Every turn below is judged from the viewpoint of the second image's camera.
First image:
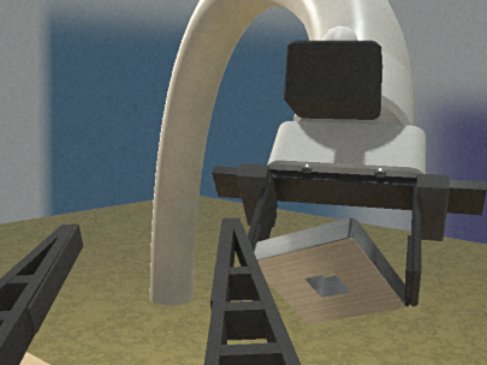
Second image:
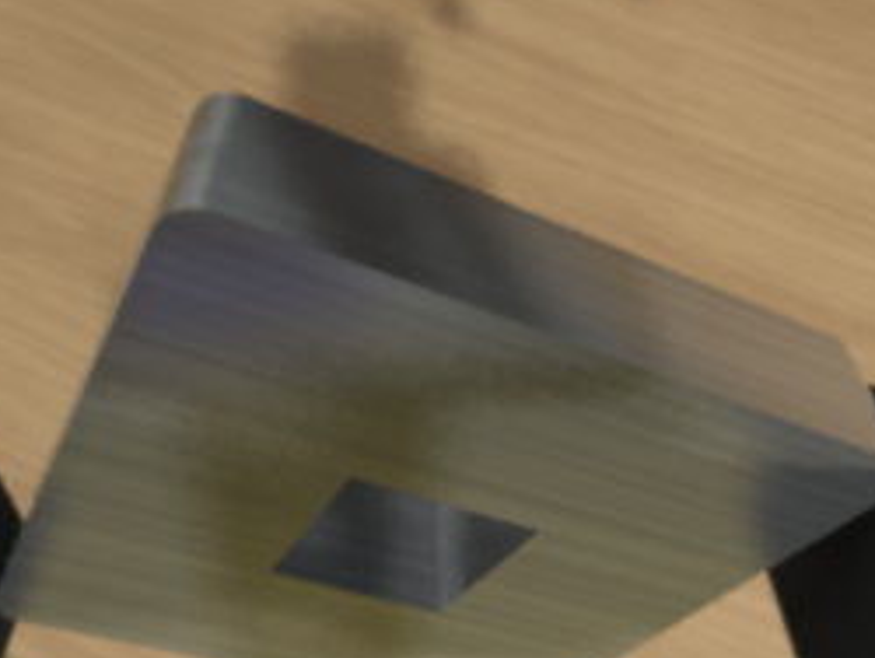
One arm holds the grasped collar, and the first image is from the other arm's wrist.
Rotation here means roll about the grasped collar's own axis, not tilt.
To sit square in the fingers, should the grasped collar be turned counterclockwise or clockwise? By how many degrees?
Counterclockwise, 27 deg

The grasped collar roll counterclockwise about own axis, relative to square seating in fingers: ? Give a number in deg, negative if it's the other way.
-27
